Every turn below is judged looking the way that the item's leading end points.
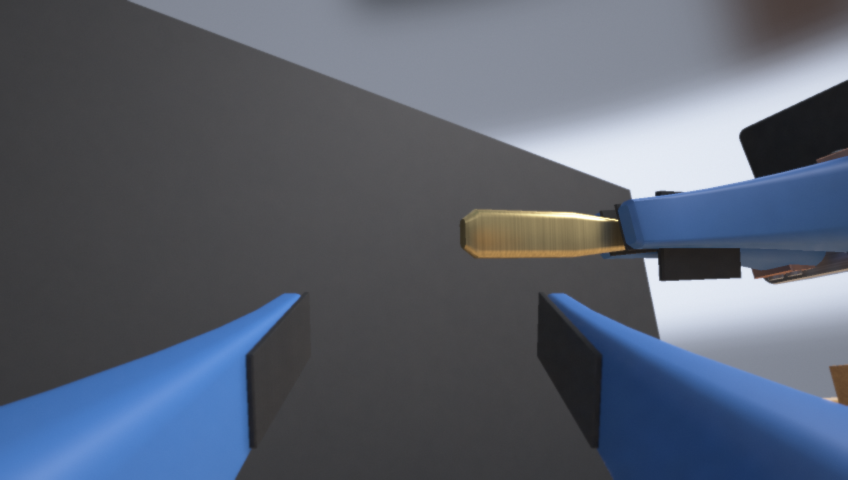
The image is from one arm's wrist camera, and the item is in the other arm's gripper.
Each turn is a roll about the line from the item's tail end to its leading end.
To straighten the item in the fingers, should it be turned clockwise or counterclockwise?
Clockwise
